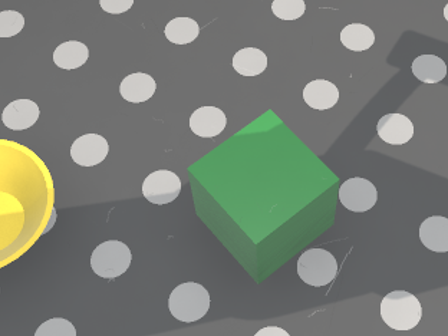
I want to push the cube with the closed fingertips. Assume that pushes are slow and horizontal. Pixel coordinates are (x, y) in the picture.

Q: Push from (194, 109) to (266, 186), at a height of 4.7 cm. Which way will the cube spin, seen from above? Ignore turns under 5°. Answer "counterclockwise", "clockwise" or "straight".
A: straight
